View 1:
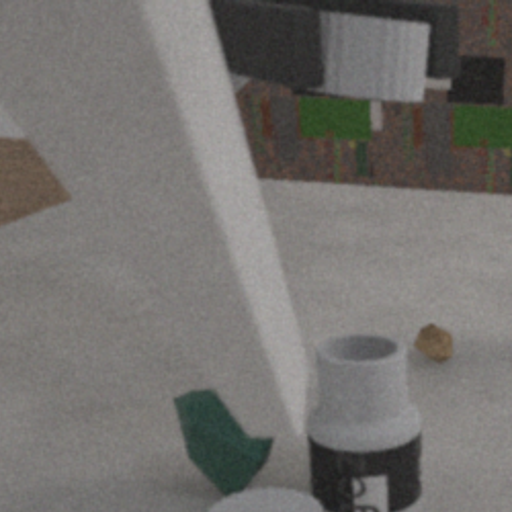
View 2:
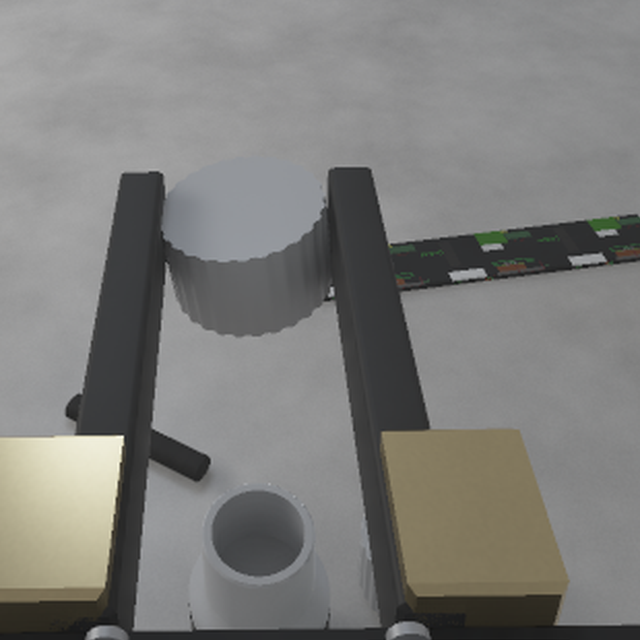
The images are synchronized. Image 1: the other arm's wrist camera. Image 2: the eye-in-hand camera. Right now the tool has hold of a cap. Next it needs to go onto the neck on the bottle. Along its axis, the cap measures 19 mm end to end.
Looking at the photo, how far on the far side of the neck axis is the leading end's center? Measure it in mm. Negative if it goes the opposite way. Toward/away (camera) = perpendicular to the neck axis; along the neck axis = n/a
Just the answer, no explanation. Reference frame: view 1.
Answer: -6.3

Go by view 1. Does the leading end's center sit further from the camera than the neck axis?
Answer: no

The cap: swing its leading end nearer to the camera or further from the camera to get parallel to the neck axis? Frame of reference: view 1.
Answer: further

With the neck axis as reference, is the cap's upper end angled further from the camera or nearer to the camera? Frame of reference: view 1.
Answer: further

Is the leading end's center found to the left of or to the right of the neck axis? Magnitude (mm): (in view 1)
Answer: right, 3.2 mm

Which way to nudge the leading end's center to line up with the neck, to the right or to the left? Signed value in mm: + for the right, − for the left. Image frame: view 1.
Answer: -3.2

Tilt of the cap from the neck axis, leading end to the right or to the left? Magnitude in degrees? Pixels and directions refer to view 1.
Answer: left, 6°

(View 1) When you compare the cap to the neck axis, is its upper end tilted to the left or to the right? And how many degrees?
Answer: right, 6°

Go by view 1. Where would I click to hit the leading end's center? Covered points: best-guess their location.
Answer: (361, 93)

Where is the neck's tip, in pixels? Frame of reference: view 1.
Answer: (360, 347)

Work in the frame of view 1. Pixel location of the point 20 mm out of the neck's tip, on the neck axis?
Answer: (358, 285)

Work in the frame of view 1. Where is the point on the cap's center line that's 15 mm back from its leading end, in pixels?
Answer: (365, 34)

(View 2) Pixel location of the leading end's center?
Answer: (254, 277)

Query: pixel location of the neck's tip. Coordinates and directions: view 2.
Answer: (258, 531)

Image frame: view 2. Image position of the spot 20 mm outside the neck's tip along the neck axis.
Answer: (257, 479)

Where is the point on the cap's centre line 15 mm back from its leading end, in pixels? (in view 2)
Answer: (243, 222)

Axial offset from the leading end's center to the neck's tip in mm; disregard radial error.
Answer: 76.2 mm

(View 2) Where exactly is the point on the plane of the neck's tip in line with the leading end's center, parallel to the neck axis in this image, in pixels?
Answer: (258, 505)

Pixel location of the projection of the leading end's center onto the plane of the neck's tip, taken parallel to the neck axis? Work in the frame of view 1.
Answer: (371, 354)

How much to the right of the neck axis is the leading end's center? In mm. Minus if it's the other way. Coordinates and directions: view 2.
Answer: 0.3
